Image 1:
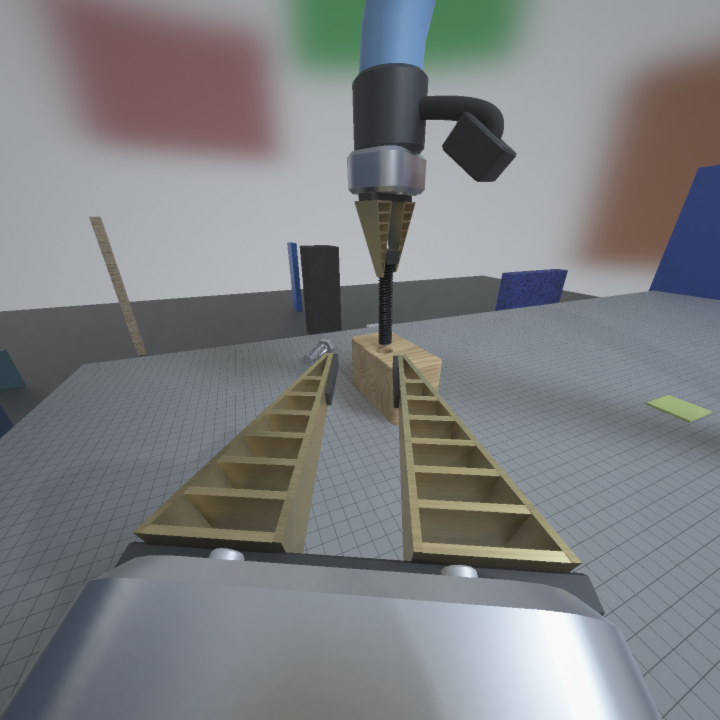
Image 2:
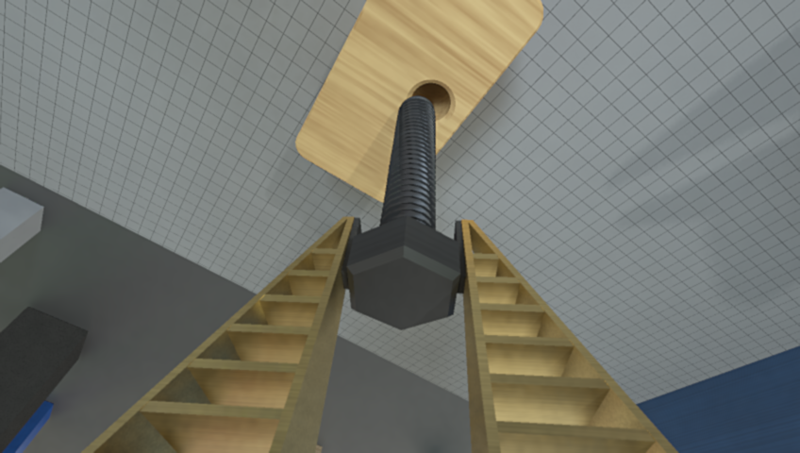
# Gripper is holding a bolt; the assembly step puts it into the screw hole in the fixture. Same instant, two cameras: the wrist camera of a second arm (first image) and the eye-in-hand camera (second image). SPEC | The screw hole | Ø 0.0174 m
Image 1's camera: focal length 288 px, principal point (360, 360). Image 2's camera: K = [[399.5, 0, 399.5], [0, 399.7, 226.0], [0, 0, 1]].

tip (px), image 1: (385, 342)
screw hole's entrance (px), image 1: (383, 350)
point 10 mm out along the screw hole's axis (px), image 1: (383, 341)
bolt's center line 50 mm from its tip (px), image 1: (385, 299)
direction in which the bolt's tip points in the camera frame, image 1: [0.03, 0.89, 0.45]
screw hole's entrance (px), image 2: (430, 104)
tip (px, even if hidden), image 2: (416, 113)
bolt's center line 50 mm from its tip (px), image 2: (411, 177)
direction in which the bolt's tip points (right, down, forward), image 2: [0.07, -0.63, 0.77]
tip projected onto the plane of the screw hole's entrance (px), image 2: (417, 107)
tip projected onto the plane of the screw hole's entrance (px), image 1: (384, 348)
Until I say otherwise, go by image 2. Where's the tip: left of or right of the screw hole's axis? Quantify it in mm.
left, 5.2 mm
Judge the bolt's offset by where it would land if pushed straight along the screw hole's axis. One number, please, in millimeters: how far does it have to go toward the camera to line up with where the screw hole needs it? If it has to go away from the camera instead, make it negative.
+1.9 mm
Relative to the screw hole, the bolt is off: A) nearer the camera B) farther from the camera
B
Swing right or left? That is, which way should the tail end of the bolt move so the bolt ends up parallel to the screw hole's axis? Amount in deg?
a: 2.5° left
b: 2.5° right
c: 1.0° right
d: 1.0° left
a
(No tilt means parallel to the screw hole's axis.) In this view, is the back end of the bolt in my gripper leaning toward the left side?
No
